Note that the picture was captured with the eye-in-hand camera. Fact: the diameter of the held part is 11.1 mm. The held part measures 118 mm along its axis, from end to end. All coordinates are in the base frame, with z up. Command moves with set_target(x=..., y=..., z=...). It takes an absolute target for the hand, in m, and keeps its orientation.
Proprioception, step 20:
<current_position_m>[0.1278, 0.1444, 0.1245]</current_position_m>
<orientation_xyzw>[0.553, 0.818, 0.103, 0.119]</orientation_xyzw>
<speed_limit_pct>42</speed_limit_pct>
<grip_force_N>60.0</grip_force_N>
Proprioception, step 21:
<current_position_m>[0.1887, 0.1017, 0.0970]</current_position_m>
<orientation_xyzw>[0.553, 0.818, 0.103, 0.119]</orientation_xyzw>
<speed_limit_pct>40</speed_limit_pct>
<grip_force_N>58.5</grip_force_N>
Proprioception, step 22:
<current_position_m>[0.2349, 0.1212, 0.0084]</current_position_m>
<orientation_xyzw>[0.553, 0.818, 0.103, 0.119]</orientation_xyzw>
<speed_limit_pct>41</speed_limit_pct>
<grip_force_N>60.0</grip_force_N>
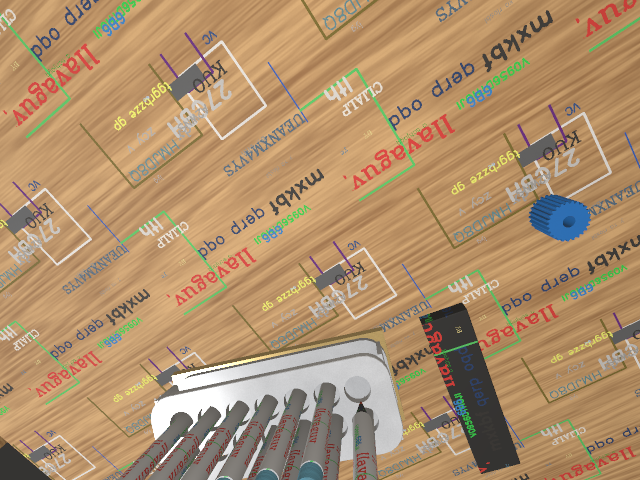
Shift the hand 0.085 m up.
set_target(x=0.2349, y=0.1212, z=0.0934)
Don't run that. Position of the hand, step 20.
[0.1278, 0.1444, 0.1245]
